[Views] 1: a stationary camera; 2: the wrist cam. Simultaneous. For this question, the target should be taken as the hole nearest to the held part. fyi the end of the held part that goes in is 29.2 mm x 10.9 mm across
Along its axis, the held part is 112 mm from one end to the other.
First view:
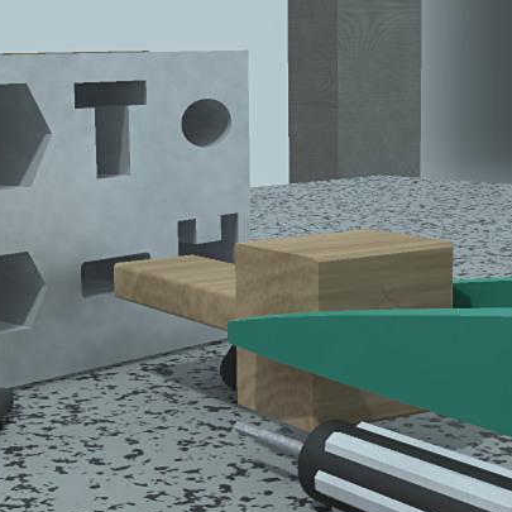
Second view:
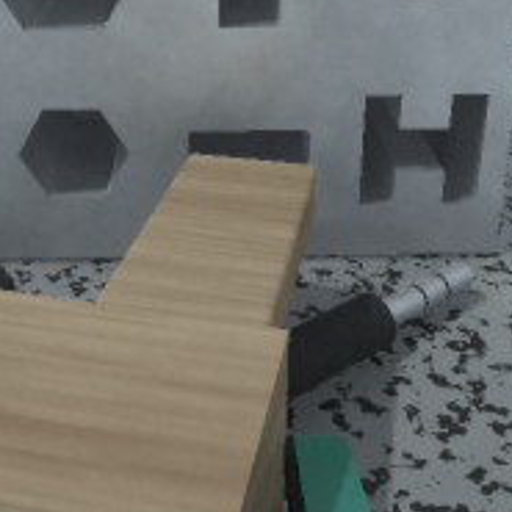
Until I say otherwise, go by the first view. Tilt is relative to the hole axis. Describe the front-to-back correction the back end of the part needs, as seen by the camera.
Leaning away from the camera
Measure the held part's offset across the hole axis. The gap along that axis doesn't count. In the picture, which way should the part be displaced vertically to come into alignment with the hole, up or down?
Down
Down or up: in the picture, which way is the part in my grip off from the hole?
up
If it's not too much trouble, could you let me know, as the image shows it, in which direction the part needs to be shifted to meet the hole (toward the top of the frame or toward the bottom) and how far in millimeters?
Toward the bottom of the frame, 1.4 mm
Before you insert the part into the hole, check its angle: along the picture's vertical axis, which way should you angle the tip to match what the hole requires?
Down
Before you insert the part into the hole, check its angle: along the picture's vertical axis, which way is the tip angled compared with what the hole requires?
Up
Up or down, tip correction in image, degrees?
Down 3°
